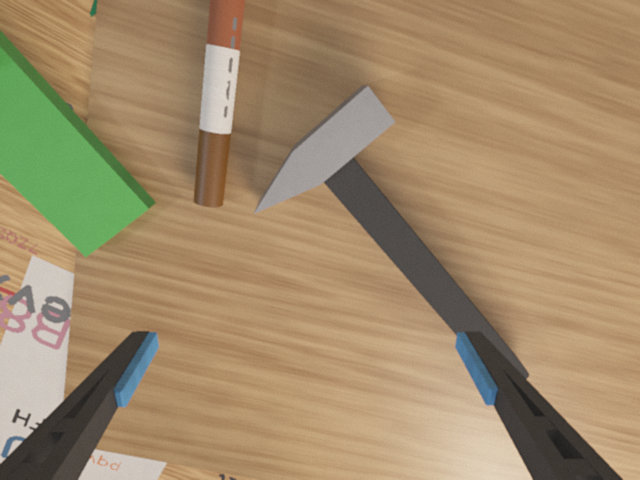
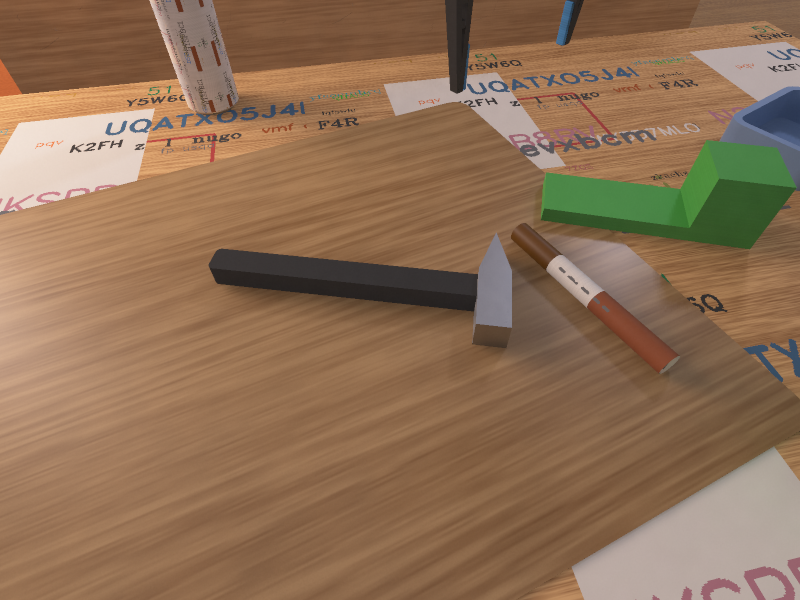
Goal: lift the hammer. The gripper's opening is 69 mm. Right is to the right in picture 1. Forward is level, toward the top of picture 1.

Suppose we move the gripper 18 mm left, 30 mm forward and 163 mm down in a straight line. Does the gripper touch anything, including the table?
Yes
